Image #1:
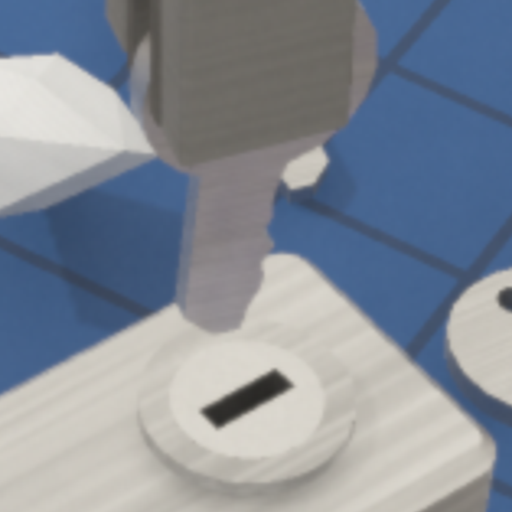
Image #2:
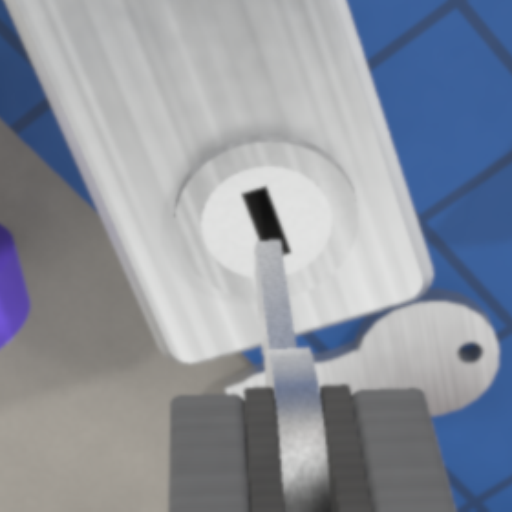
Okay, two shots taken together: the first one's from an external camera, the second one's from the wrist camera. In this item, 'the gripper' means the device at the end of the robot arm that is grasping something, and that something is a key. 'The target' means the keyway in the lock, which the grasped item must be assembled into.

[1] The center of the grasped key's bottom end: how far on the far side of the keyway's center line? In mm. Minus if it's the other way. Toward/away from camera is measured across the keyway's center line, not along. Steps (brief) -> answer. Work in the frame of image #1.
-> Image #1: tip at [221, 322], keyway at [247, 398]
Image #2: tip at [266, 259], keyway at [266, 223]
Let g be the gap along the axis, d the offset away from image #1's camera, and s the offset to the right in image #1
s ≈ -3.0 mm
In image #1 it looks 6.8 mm out along the axis: 0.66 g + 0.75 d = 6.8
In image #2 it looks -0.5 mm across the axis (right is positive): 0.87 d - 0.49 s = -0.5
Solving: g = 12.9 mm, d = -2.3 mm
Final answer: -2.3
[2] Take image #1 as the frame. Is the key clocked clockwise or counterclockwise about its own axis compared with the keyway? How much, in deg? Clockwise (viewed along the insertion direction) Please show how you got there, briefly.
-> Across its tip, its midline runs from [208, 325] to [235, 320]
Matched to the keyway, that would run from [210, 328] to [233, 317]
So it's rolled about 17° clockwise
Final answer: Clockwise, 17 degrees
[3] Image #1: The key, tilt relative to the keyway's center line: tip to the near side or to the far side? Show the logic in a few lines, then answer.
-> If it were straight, the key would be seen about 42° from end-on
It's seen about 44° from end-on
Its rear end leans 44 - 42 = 2° to the far side, so its tip points to the near side
Final answer: Near side
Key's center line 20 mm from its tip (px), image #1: [241, 168]
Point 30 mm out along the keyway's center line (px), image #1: [265, 179]
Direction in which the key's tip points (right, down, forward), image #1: [-0.11, 0.71, 0.70]
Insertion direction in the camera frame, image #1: [-0.07, 0.69, 0.72]
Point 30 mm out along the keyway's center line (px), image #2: [287, 393]
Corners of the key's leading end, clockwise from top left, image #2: [254, 249], [278, 248], [278, 269], [254, 270]
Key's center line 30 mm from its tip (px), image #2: [293, 471]
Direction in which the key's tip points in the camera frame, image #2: [-0.03, -0.46, 0.89]
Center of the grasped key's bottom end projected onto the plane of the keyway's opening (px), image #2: [259, 196]
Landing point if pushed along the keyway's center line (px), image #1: [214, 413]
